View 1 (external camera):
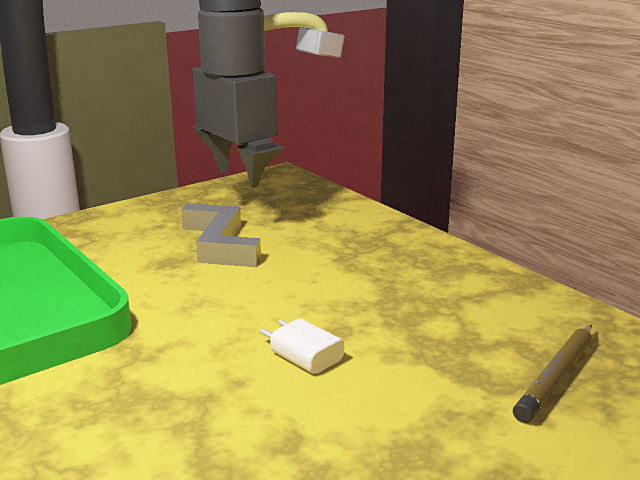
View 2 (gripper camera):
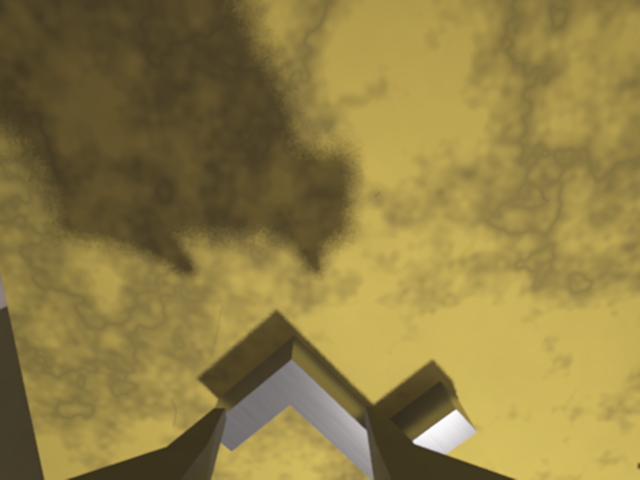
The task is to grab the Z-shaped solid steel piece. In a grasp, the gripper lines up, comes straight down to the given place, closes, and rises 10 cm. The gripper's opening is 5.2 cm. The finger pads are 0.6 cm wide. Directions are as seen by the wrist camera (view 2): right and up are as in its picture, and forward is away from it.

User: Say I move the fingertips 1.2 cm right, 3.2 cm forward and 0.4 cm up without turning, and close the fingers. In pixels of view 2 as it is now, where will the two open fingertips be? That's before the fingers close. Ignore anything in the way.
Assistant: (270, 369) and (382, 369)

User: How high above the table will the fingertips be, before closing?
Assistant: 2.1 cm

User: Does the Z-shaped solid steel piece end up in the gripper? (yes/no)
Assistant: no
